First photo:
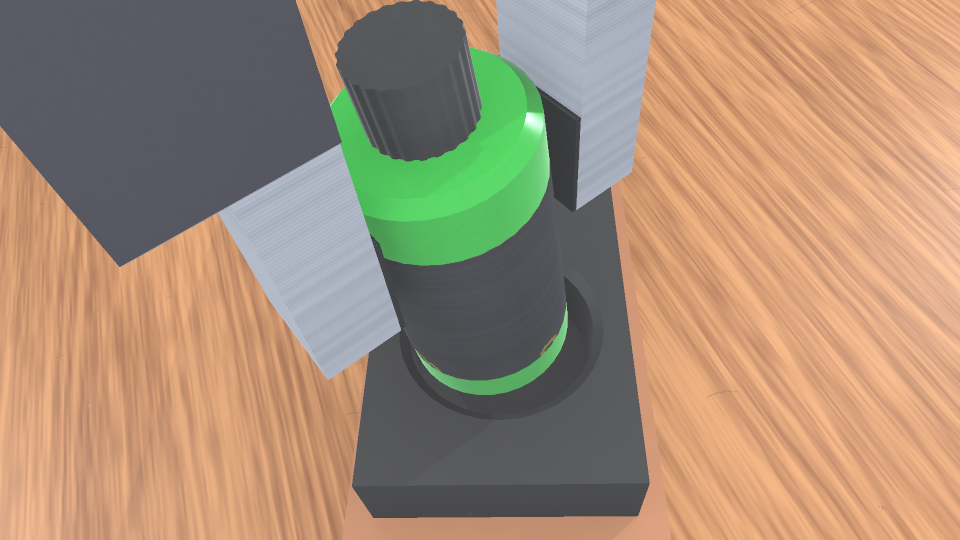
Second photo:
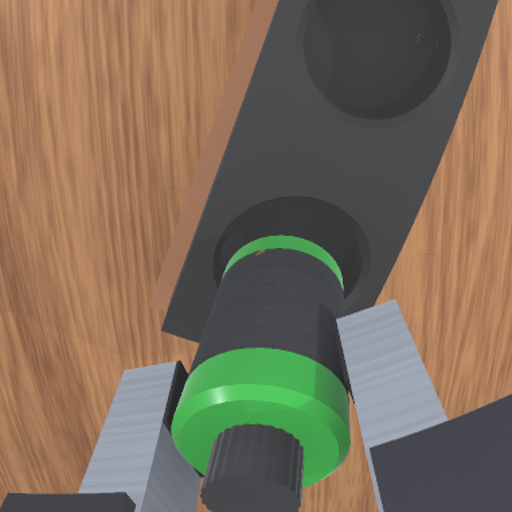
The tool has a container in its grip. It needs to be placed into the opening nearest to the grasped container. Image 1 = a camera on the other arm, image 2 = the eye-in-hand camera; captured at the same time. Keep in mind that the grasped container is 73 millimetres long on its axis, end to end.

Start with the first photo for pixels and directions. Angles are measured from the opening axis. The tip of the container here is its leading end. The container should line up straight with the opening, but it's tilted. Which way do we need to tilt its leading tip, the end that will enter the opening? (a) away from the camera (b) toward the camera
b
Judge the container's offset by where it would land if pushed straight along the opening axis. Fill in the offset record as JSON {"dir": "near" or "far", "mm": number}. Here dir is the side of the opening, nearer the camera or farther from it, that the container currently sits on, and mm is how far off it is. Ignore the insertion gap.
{"dir": "near", "mm": 2.9}
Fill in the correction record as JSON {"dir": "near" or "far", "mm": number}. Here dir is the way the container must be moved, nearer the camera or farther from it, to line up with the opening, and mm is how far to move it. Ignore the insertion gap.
{"dir": "far", "mm": 2.9}
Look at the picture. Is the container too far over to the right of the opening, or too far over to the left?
left
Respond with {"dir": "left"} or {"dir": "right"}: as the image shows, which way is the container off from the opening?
{"dir": "left"}
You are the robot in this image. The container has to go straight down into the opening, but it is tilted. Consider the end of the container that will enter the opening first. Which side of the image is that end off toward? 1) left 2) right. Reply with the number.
2
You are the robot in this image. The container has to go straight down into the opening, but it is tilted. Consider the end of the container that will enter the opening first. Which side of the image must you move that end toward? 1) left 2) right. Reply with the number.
1
